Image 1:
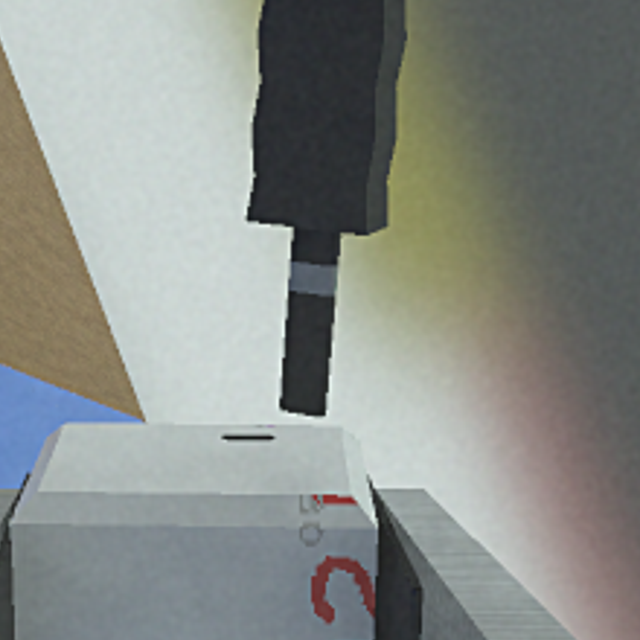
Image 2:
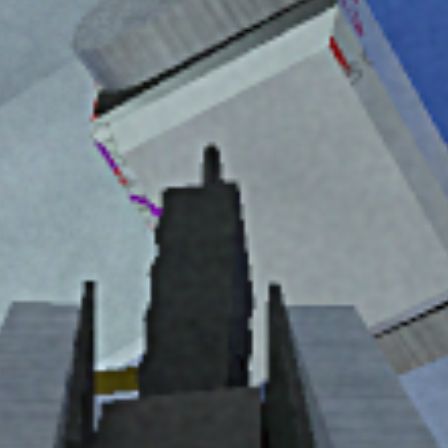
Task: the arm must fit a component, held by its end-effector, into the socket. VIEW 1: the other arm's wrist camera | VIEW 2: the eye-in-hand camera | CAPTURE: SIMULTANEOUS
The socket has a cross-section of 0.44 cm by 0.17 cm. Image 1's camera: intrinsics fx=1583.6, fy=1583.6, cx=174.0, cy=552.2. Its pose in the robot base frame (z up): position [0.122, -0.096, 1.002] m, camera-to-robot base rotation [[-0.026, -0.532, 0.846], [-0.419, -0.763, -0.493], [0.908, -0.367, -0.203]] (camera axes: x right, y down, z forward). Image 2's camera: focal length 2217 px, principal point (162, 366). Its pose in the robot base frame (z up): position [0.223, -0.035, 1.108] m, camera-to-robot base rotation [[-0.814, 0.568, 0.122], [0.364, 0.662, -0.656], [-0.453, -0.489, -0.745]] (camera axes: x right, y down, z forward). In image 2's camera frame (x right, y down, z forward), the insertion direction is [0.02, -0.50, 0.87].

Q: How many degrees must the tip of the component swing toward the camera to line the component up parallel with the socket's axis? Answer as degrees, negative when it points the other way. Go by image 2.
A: 3
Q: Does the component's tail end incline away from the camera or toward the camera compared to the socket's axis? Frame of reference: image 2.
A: Toward
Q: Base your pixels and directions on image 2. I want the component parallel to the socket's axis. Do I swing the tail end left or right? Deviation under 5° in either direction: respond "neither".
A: neither
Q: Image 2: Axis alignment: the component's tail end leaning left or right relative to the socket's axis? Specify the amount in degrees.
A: 1° left
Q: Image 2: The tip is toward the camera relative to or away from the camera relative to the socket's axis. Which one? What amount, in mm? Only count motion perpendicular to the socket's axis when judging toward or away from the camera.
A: 5.0 mm toward
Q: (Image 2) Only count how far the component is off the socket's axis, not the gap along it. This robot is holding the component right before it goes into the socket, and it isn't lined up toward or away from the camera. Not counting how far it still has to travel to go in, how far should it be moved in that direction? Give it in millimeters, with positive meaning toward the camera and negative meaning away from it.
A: -5.0 mm
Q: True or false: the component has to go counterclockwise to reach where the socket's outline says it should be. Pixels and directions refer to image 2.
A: True.
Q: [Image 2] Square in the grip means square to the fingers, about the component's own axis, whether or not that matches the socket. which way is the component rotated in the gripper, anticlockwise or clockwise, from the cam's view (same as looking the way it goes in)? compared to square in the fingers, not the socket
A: anticlockwise
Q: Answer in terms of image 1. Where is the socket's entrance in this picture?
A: (247, 437)
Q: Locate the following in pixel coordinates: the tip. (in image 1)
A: (302, 412)
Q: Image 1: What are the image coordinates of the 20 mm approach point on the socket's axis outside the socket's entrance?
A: (251, 184)
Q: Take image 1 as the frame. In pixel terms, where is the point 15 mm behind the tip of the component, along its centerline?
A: (317, 219)
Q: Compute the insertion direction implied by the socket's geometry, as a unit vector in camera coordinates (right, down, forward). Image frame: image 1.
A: [0.00, 0.93, 0.36]
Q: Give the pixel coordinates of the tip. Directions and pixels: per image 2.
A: (213, 167)
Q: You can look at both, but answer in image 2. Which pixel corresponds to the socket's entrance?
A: (211, 210)
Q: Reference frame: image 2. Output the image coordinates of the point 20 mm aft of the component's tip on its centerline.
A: (205, 280)
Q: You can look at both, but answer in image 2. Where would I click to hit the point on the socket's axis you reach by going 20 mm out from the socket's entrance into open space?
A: (210, 336)
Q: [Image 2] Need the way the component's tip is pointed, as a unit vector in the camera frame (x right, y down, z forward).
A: [0.05, -0.46, 0.89]
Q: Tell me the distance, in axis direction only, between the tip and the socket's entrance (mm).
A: 2.8
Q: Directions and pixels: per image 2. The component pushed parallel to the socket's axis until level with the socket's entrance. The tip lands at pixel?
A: (213, 151)
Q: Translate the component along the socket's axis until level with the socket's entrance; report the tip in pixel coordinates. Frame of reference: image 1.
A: (301, 447)
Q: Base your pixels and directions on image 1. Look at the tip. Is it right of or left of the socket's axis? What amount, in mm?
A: 4.3 mm right
